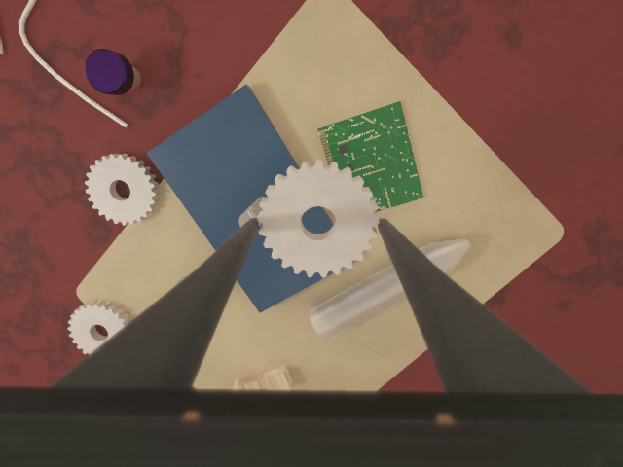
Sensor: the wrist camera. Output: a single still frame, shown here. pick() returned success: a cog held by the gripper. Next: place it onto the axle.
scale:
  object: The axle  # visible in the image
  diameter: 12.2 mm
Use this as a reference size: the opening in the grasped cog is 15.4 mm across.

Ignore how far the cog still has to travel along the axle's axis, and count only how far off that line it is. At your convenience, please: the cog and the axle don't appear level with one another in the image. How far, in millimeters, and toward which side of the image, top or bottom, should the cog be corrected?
Toward the bottom, 14.1 mm
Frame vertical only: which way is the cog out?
Toward the top
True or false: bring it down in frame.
True
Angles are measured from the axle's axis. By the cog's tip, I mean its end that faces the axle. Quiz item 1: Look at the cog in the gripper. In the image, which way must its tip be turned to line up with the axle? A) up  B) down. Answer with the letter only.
B
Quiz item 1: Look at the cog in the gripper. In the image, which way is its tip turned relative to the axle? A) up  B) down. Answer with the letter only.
A
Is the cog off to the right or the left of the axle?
It's off to the right.
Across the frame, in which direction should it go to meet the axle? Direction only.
left
